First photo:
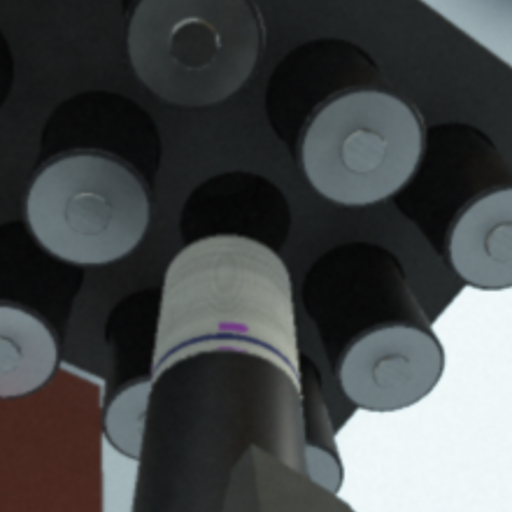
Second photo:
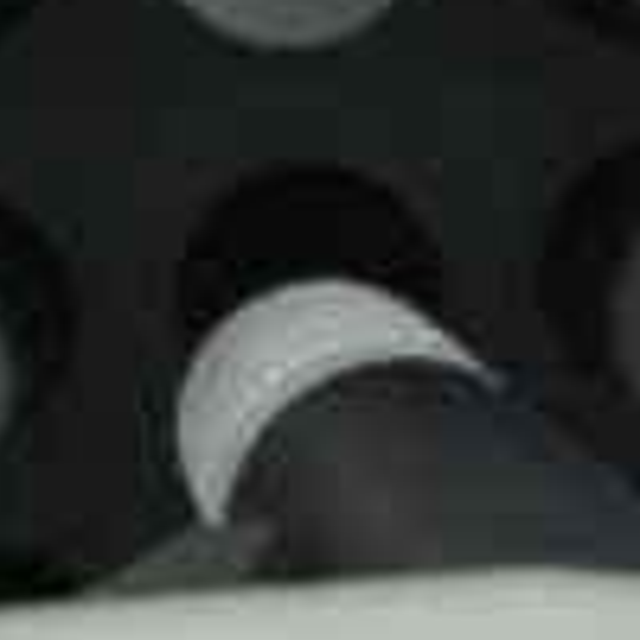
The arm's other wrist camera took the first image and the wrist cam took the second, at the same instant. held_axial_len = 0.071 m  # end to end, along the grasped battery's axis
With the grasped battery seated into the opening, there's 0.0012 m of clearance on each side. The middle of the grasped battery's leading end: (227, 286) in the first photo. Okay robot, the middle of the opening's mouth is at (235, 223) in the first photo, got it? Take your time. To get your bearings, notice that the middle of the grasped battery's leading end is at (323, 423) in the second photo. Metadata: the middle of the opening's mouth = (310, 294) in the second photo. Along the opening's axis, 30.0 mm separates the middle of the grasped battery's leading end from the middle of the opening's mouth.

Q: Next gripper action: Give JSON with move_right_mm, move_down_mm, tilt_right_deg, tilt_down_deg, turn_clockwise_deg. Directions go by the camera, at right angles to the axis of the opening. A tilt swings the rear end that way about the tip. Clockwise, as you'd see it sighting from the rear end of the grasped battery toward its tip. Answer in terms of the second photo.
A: {"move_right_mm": -0.2, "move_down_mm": -5.1, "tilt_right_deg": -8, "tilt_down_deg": -1, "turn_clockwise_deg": 0}
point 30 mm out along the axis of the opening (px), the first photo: (252, 300)
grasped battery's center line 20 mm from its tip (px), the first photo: (225, 369)
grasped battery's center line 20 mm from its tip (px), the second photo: (375, 493)
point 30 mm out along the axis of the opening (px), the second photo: (319, 353)
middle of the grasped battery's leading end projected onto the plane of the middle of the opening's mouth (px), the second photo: (313, 352)
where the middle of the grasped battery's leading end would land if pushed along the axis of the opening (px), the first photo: (215, 211)
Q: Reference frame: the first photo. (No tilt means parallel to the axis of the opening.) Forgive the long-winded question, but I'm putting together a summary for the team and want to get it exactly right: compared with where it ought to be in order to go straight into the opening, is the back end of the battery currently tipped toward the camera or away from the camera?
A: Away
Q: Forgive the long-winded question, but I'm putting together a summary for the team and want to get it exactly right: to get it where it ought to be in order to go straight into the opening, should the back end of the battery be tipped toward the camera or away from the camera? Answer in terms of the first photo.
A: Toward
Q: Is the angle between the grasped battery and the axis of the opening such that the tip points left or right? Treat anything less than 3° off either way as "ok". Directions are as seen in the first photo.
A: right
